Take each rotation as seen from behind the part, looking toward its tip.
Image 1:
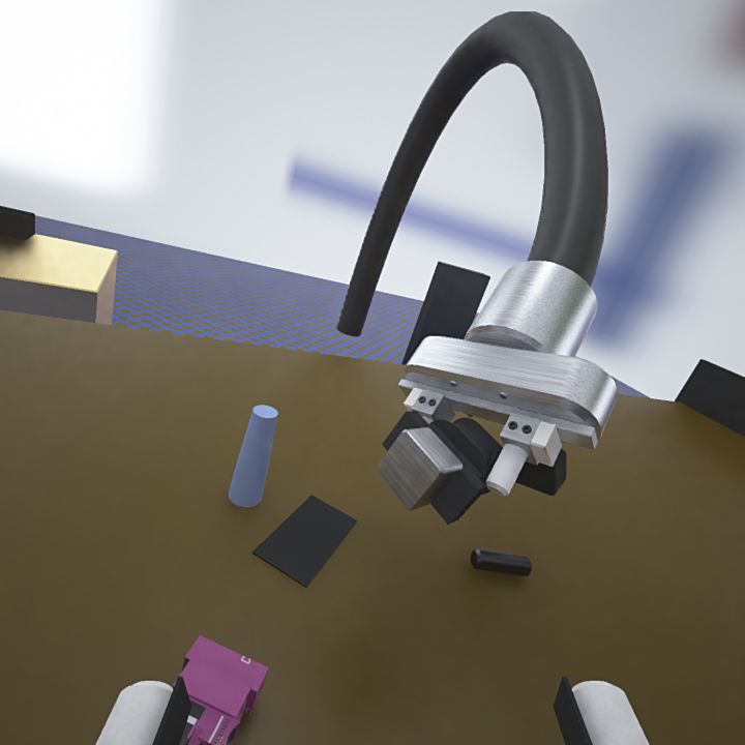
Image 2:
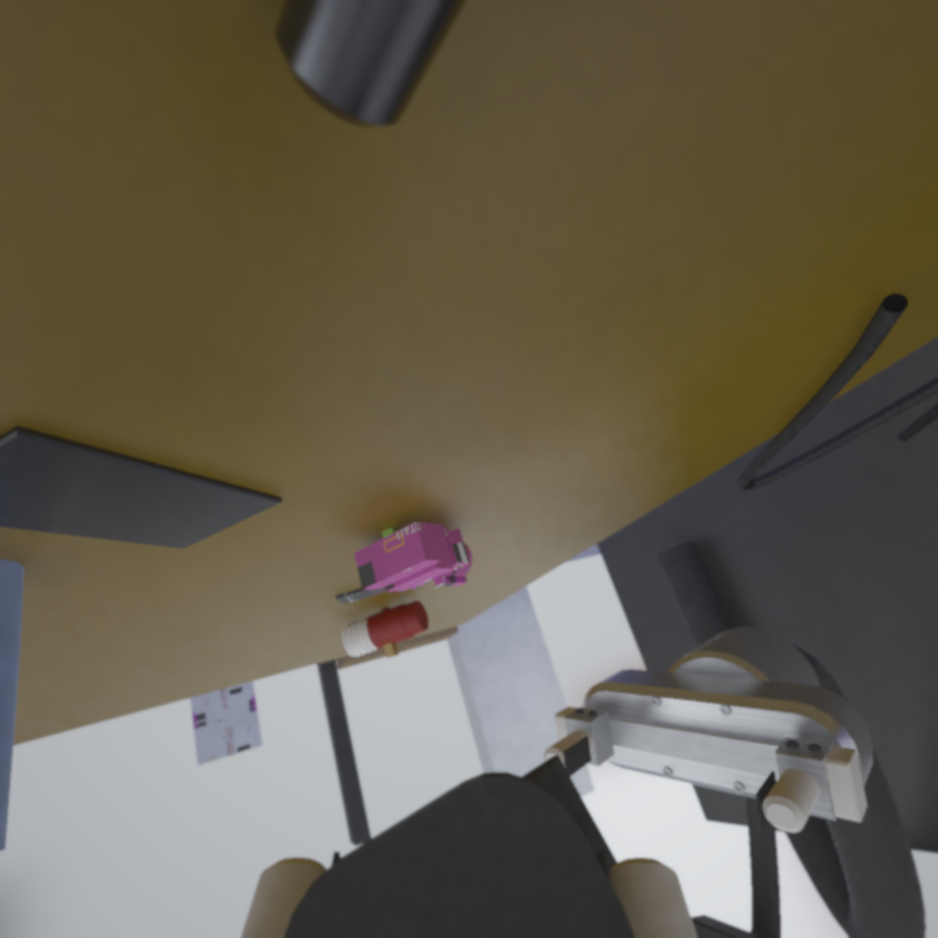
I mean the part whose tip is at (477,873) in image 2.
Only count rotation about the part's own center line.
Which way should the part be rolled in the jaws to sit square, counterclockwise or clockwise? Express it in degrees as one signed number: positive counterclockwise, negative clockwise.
-28.7
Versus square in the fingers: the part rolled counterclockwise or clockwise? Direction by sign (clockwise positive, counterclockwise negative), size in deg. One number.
-28.7
